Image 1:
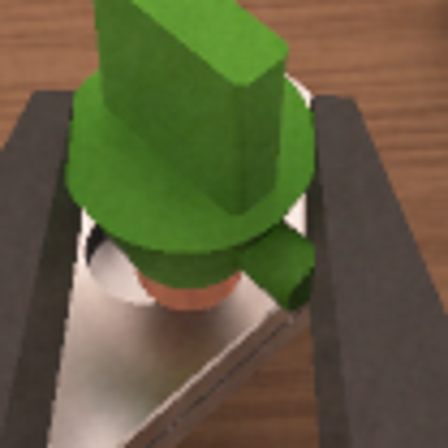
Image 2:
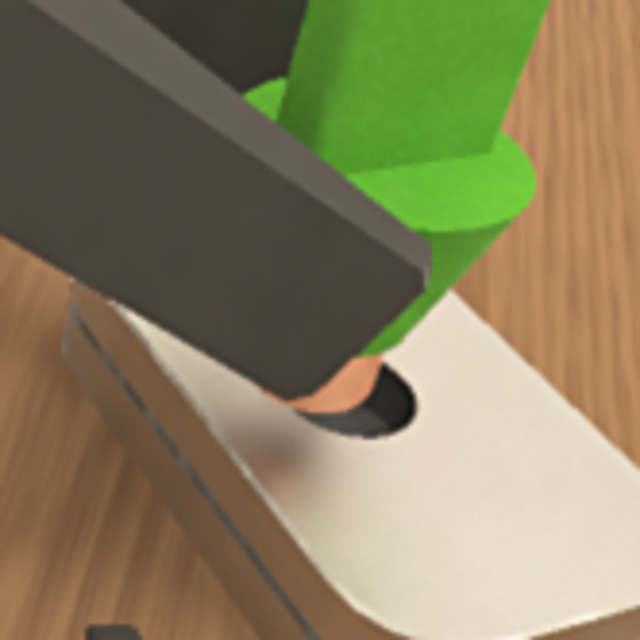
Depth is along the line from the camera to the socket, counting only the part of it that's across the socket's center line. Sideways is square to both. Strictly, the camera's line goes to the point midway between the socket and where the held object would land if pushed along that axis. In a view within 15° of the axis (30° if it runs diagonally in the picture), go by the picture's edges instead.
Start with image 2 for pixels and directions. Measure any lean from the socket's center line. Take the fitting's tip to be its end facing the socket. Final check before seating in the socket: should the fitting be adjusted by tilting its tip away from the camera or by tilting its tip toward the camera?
It should be adjusted by tilting its tip 2° away from the camera.
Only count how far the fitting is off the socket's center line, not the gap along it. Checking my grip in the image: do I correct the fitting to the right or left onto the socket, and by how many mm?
Right, 4.1 mm
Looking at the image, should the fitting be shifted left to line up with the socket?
No
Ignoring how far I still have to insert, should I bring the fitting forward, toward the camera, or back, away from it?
I should bring it back.
